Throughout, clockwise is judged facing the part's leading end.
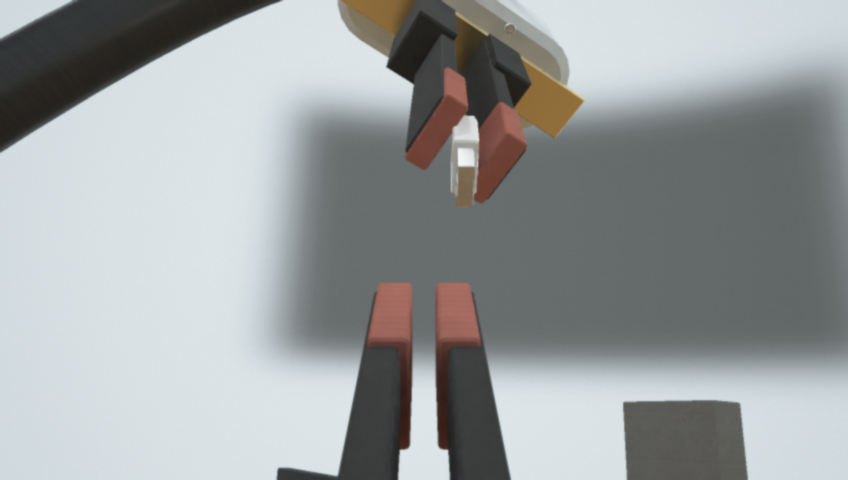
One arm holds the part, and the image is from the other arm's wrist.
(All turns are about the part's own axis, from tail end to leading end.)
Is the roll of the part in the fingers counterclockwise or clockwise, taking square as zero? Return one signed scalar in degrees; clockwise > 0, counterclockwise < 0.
-32
